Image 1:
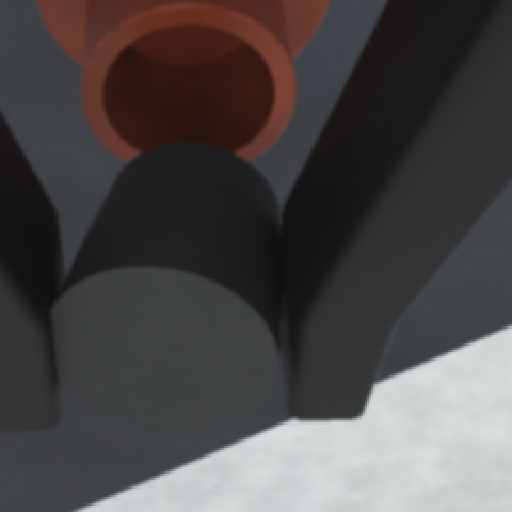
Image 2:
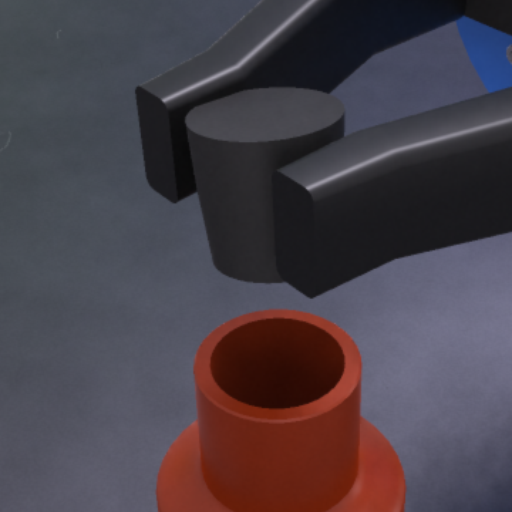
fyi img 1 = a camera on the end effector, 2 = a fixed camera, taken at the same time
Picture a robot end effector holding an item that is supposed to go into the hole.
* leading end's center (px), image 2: (275, 253)
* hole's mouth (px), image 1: (189, 97)
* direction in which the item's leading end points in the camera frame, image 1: [0.11, -0.61, 0.79]
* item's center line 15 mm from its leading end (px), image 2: (269, 169)
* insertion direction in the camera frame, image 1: [-0.06, -0.68, 0.73]
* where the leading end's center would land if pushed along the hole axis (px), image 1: (189, 96)
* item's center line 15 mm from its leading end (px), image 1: (175, 295)
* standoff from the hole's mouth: 24 mm
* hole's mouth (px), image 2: (277, 361)

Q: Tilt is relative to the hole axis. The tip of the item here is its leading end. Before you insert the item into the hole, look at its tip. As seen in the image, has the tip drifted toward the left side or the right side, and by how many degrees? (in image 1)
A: The right side, 10 degrees

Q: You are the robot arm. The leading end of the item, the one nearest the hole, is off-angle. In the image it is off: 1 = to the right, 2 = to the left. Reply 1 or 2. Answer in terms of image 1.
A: 1
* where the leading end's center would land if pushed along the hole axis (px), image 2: (278, 361)
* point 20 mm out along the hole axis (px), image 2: (275, 272)

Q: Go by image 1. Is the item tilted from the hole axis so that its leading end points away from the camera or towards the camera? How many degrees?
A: 5 degrees away
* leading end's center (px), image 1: (194, 213)
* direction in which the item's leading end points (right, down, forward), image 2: [0.08, 0.89, 0.44]
